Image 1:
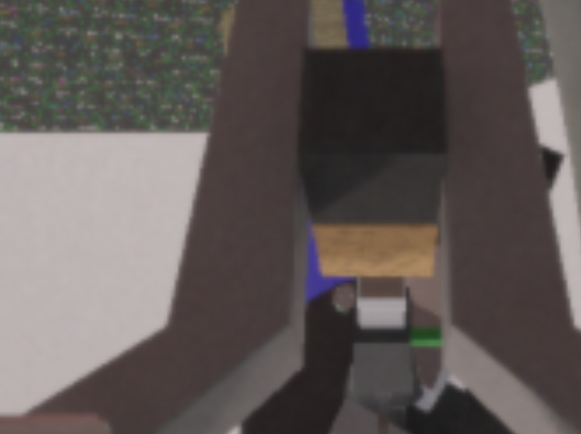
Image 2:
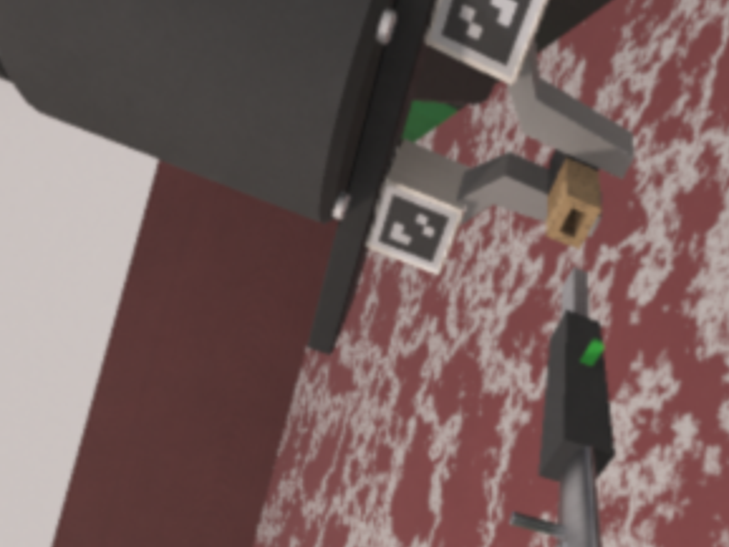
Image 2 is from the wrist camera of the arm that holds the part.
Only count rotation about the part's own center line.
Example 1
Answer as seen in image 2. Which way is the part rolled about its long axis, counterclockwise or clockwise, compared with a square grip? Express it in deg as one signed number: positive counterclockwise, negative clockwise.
-27

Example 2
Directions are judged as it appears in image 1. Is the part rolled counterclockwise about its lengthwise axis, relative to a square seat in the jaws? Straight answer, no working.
Yes

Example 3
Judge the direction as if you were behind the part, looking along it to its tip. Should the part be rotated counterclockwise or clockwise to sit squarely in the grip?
Counterclockwise

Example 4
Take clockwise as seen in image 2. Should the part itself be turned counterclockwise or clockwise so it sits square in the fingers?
Counterclockwise
